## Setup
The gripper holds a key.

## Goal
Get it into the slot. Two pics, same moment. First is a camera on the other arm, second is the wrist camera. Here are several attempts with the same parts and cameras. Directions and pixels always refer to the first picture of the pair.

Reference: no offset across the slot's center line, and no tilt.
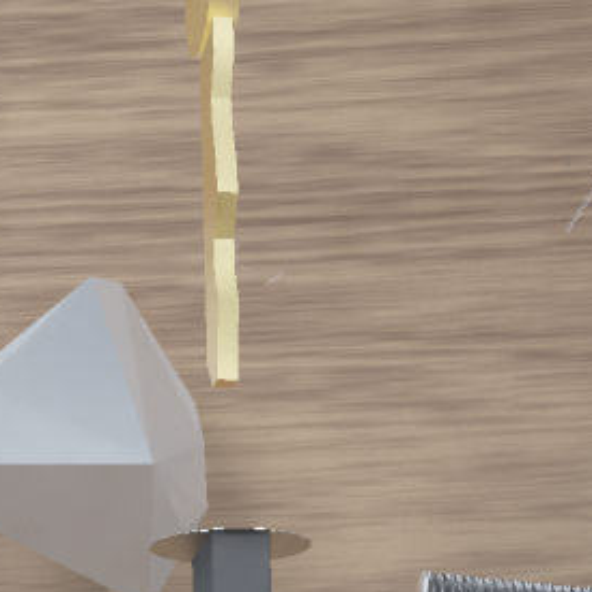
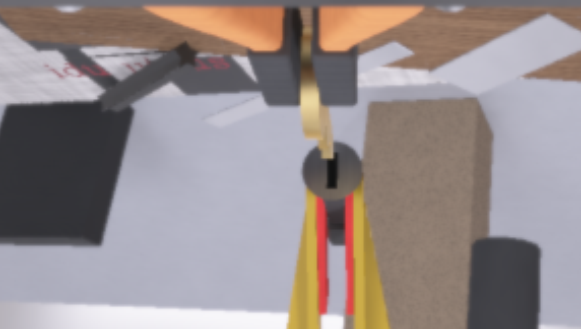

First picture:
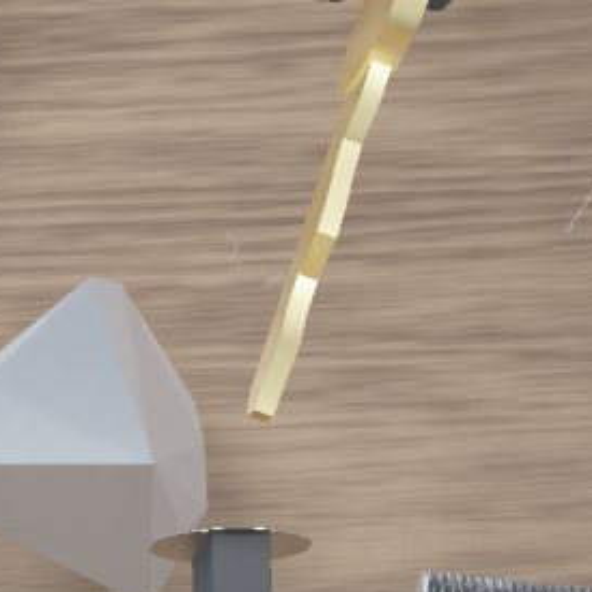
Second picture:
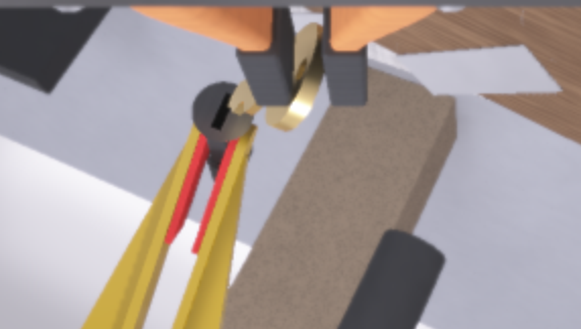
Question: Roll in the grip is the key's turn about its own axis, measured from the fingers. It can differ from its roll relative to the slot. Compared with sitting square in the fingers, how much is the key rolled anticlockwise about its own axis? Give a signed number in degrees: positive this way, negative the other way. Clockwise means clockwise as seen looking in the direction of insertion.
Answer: -19
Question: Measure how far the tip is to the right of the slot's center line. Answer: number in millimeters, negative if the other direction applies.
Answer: +3.0
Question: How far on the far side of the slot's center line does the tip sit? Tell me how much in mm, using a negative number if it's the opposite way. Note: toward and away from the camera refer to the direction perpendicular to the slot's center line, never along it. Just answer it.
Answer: +0.5
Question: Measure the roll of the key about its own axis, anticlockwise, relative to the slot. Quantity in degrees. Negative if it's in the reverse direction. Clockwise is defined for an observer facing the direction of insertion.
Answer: +4
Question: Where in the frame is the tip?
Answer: (260,416)
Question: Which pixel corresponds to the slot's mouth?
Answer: (229,546)
